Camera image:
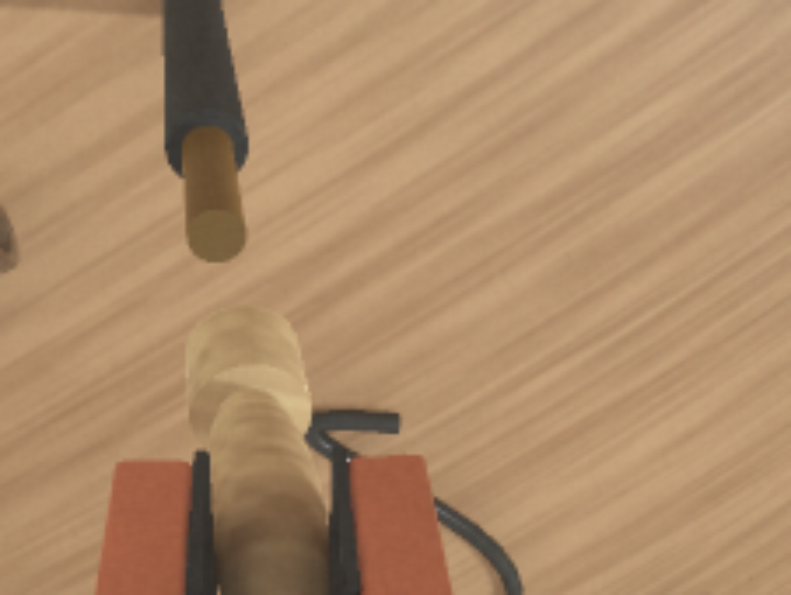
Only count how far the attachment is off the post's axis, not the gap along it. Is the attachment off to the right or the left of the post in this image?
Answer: The right
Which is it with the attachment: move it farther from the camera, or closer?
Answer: Move it closer to the camera, 1.2 mm.
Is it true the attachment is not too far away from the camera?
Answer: No
